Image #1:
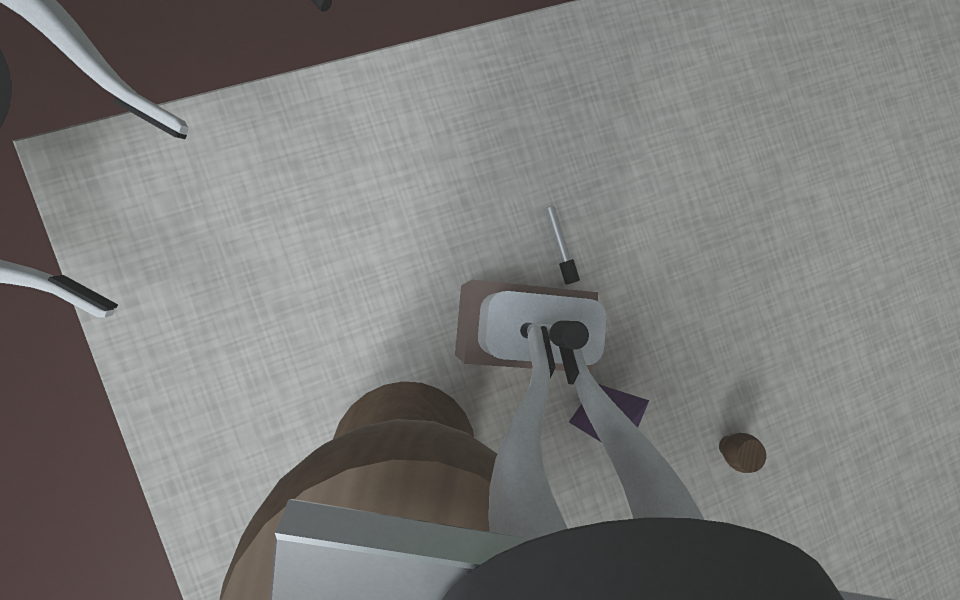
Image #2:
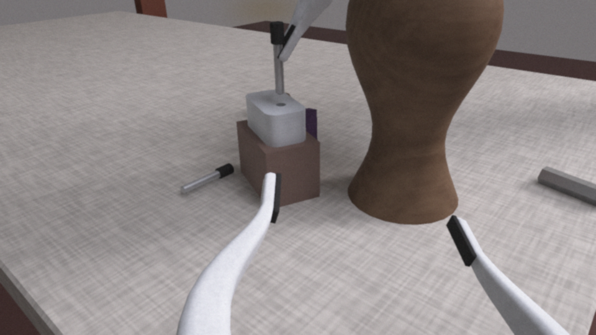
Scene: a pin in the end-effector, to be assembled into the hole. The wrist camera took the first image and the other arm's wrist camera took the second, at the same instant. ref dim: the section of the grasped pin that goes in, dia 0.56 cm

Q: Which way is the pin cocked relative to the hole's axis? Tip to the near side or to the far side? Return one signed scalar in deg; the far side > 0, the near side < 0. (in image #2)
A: 0

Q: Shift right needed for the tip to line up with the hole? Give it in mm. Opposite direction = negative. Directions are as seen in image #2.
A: 0.2
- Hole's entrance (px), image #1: (528, 330)
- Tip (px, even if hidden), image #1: (533, 330)
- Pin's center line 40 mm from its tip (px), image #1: (573, 334)
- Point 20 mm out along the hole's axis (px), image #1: (543, 332)
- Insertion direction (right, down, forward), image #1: [-0.16, 0.03, 0.99]
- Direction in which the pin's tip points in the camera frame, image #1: [-0.16, 0.04, 0.99]
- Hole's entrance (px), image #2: (280, 104)
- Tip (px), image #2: (280, 93)
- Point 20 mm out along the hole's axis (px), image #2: (279, 73)
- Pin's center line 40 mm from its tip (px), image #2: (276, 26)
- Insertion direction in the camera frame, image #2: [0.02, 0.88, 0.47]
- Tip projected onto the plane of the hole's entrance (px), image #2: (280, 104)
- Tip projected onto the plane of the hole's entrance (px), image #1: (528, 330)
